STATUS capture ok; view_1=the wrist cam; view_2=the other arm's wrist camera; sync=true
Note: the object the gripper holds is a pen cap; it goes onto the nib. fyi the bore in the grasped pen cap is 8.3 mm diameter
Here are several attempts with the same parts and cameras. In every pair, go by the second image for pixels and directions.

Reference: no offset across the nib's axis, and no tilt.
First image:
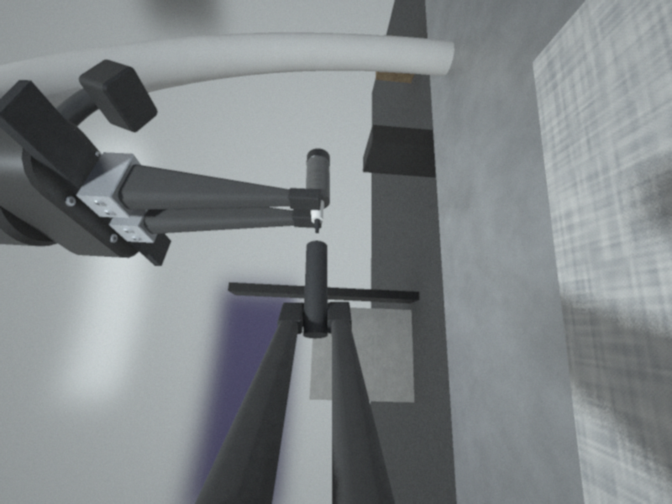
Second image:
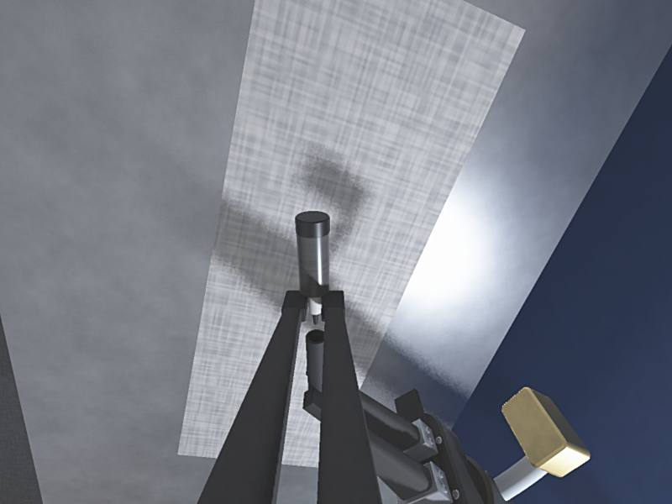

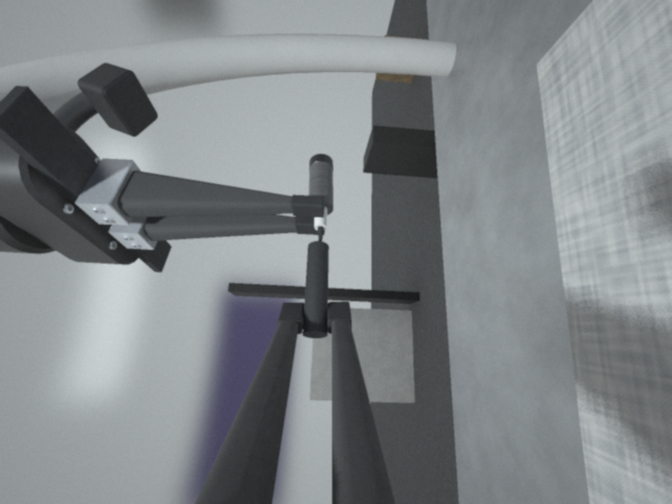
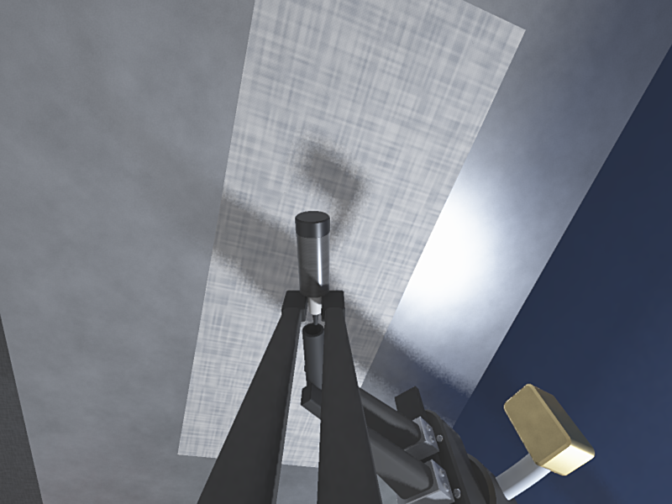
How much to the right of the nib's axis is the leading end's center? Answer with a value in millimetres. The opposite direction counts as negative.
-1
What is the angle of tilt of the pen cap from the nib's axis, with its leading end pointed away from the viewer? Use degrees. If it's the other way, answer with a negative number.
1
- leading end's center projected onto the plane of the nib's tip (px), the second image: (312, 324)
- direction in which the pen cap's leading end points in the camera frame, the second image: [-0.02, -0.90, -0.43]

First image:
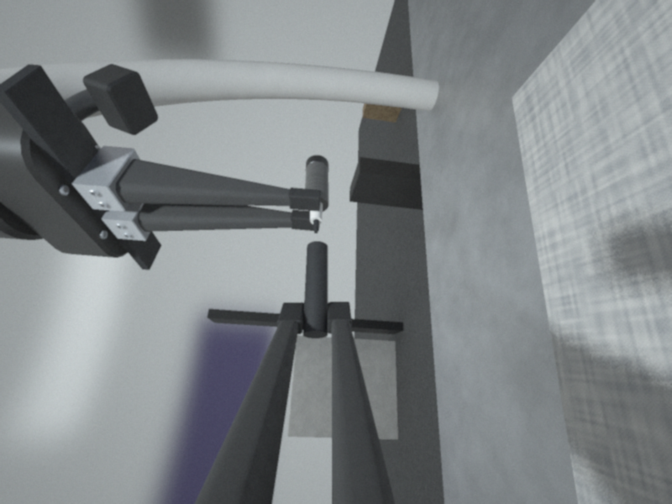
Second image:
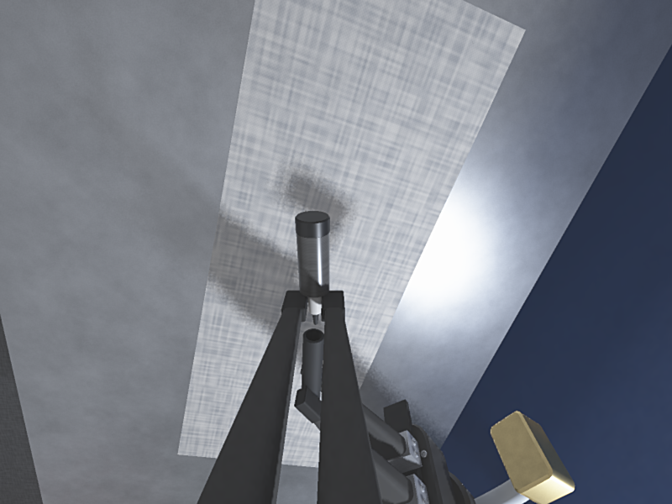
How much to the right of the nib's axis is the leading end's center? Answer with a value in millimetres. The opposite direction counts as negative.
-1
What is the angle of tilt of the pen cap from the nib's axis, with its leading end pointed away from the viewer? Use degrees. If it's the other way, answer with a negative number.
0
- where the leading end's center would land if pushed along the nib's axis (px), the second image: (313, 322)
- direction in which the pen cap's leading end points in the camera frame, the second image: [0.07, -0.90, -0.44]

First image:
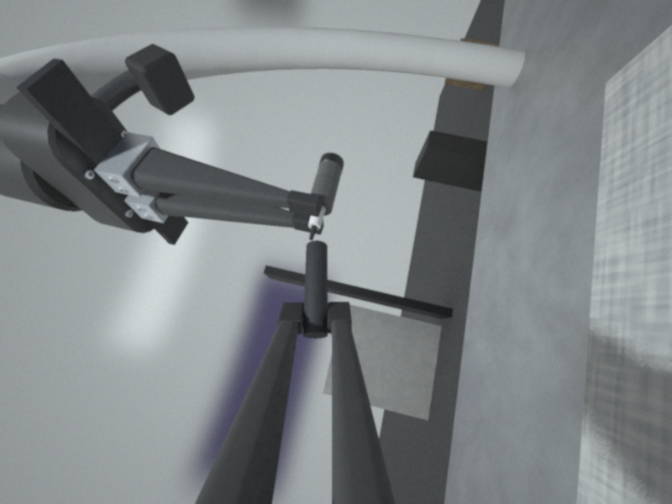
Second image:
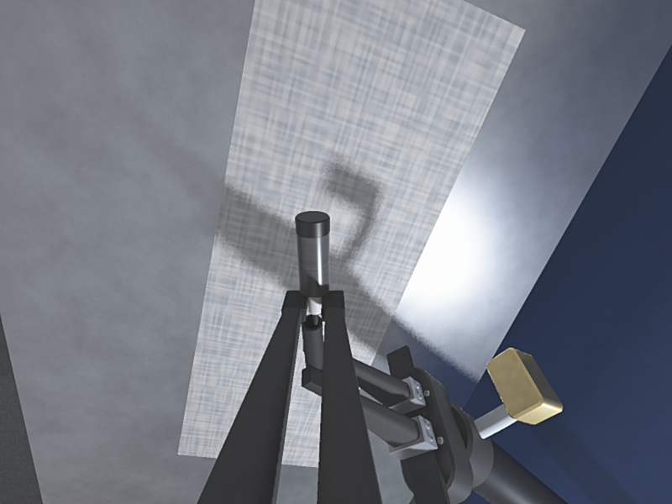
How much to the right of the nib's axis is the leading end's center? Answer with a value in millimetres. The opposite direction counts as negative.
-2
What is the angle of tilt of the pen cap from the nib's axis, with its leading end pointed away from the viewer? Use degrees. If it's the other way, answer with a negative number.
-12
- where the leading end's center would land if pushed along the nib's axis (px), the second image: (311, 319)
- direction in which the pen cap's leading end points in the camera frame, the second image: [0.00, -0.78, -0.62]
